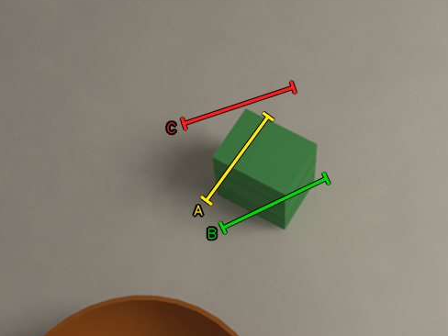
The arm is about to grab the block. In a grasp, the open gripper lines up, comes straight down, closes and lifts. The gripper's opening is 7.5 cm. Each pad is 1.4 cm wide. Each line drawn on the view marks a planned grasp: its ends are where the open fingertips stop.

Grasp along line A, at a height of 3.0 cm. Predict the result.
It's held firmly, and lifts cleanly.
